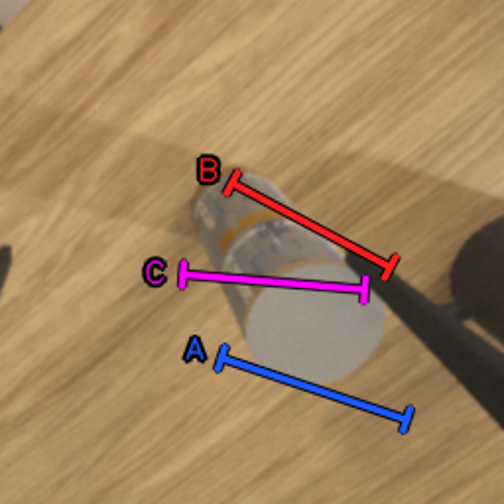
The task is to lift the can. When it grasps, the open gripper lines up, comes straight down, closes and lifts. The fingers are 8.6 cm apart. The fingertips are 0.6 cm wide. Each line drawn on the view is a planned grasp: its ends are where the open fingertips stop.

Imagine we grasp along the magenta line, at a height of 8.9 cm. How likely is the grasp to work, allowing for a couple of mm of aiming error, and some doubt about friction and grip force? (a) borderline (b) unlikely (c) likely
c
